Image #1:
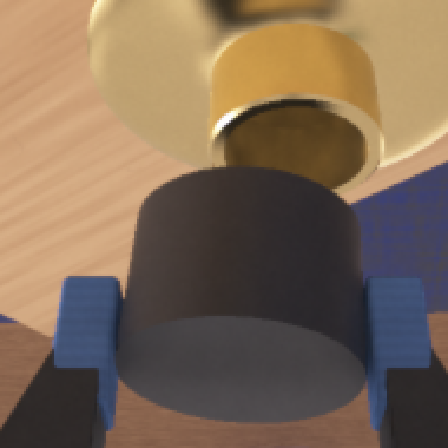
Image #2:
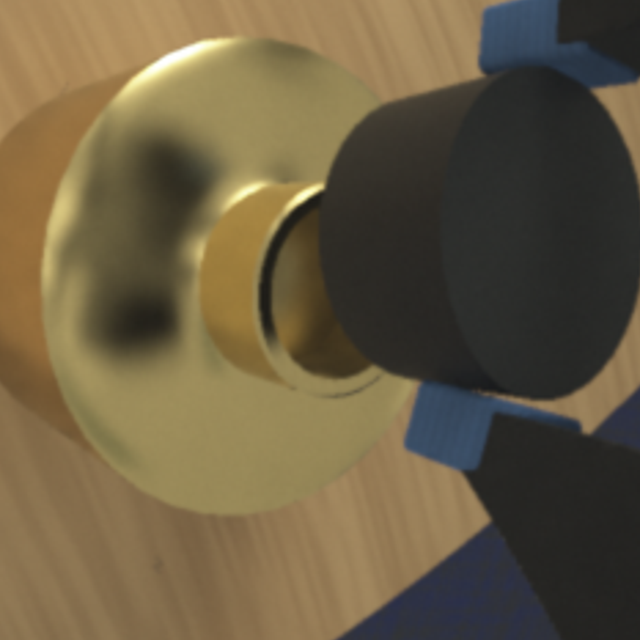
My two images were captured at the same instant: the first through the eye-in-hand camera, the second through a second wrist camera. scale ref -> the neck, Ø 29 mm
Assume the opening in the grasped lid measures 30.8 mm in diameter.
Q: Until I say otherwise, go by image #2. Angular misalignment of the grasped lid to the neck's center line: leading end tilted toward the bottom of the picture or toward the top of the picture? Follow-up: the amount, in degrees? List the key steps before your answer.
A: Leading end at (426, 238)
20 mm back along its center line: (540, 233)
If it were straight, that would be at (542, 244)
The difference has a component of 10.9 px toward the top of the picture
At about 9.81 px/mm, that's 10.9 / 9.81 = 1.1 mm
Its back end leans asin(1.1 / 20) = 3° that way, so its leading end points toward the bottom of the picture
=> 3 degrees down
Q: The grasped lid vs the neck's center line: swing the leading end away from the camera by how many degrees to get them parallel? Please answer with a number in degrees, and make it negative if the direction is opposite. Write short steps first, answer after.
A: Leading end at (426, 238)
20 mm back along its center line: (540, 233)
If it were straight, that would be at (542, 244)
The difference has a component of 2.5 px nearer to the camera
At about 5.9 px/mm, that's 2.5 / 5.9 = 0.4 mm
Its back end leans asin(0.4 / 20) = 1° that way, so its leading end points further from the camera
=> -1
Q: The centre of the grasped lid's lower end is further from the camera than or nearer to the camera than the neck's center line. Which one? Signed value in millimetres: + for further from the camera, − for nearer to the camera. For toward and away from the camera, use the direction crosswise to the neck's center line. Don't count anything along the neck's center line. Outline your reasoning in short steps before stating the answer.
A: Image #2: leading end at (426, 238), neck at (343, 291)
Image #1: leading end at (248, 229), neck at (295, 154)
Let g be the gap along the axis, d the offset away from image #2's camera, and s the offset downward in image #2
s ≈ -7.6 mm
In image #2 it looks 9.7 mm out along the axis: 0.59 g + 0.8 d + 0.04 s = 9.7
In image #1 it looks 11.1 mm out along the axis: 0.79 g - 0.61 d - 0.05 s = 11.1
Solving: g = 14.8 mm, d = 1.6 mm
=> 1.6
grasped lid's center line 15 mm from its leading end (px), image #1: (242, 324)
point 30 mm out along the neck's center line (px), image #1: (303, 327)
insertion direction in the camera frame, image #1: [0.01, -0.69, 0.73]
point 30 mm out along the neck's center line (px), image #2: (496, 313)
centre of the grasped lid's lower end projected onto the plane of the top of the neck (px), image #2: (357, 234)
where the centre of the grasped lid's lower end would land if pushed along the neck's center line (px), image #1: (248, 152)
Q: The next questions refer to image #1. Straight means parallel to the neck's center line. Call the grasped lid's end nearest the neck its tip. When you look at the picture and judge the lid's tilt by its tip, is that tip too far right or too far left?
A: The tip is too far right.
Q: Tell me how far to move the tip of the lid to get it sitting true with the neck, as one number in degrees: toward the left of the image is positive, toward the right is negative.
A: 3°
